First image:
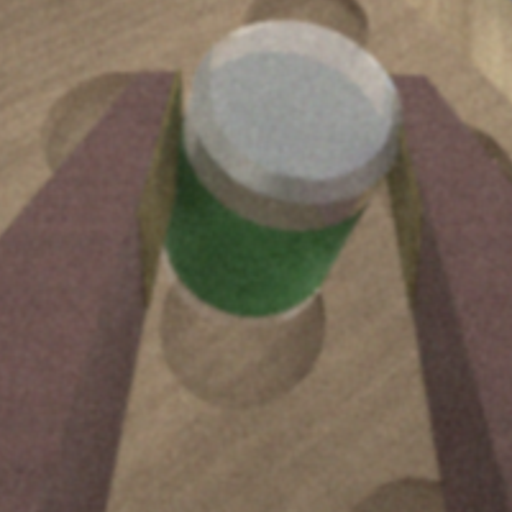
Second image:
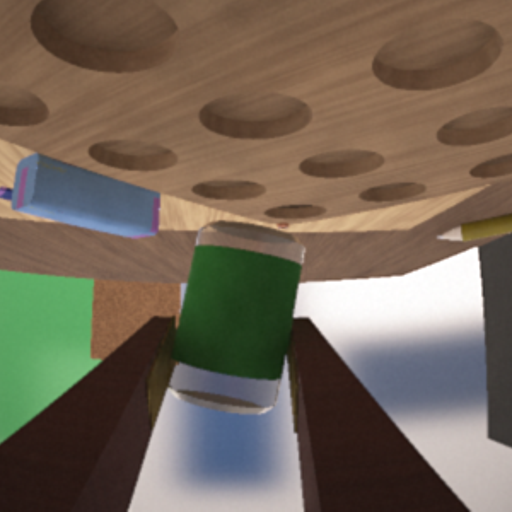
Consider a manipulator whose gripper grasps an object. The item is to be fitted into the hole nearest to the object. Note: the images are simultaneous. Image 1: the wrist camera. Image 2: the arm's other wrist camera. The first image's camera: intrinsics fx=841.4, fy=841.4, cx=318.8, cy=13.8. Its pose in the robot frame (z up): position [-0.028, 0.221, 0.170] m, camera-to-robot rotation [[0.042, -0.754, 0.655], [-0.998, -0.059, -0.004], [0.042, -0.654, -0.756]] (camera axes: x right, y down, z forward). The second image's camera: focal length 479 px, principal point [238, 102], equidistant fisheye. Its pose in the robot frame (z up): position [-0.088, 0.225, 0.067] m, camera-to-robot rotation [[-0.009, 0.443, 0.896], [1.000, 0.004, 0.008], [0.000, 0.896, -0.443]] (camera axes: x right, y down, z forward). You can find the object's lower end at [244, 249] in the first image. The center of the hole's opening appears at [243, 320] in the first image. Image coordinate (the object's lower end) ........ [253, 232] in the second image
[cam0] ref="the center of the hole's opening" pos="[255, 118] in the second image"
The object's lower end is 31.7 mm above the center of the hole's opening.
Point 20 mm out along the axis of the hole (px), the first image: [239, 275]
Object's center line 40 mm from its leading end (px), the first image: [297, 109]
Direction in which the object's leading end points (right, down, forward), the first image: [-0.23, 0.64, 0.74]
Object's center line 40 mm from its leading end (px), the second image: [221, 390]
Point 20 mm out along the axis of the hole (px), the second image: [256, 188]
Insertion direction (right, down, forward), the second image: [0.00, -0.90, 0.44]
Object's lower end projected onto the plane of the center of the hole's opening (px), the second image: [251, 117]
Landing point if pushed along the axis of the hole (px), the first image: [248, 324]
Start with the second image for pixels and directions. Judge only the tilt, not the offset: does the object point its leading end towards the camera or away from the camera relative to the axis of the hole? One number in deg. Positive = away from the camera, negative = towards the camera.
0
